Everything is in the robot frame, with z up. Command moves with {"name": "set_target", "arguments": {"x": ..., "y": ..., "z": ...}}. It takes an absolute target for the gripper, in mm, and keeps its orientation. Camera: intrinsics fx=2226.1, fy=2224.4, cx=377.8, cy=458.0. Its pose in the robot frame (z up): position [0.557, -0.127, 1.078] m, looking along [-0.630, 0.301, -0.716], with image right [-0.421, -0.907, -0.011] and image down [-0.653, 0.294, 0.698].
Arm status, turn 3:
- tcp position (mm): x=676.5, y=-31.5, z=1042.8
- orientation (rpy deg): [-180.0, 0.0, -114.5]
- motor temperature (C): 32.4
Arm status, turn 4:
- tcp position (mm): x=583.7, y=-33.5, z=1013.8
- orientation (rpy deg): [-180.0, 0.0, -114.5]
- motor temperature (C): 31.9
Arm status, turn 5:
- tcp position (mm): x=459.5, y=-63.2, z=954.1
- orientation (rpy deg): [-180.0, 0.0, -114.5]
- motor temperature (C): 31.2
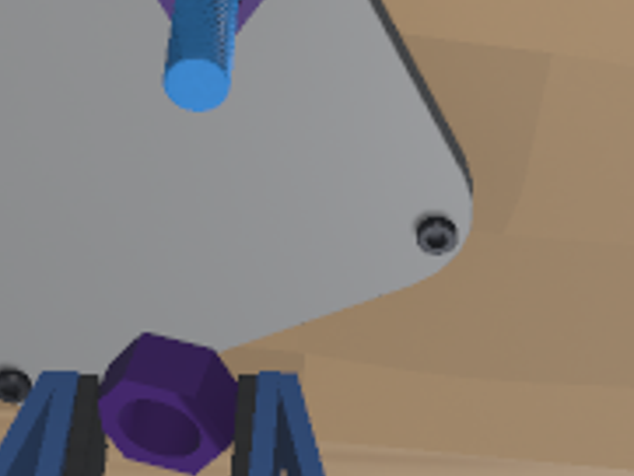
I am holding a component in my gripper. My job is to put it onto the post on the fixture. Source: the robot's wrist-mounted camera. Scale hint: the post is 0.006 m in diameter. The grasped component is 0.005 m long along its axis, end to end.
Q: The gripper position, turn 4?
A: x=583.7, y=-33.5, z=1013.8
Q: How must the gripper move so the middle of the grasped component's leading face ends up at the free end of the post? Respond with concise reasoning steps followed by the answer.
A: Now at x=459.5, y=-63.2, z=954.1
Move by x=1.9, y=0.4, z=-36.4
x: 459.5 + 1.9 = 461.4
y: -63.2 + 0.4 = -62.8
z: 954.1 - 36.4 = 917.7
=> {"name": "set_target", "arguments": {"x": 461.4, "y": -62.8, "z": 917.7}}
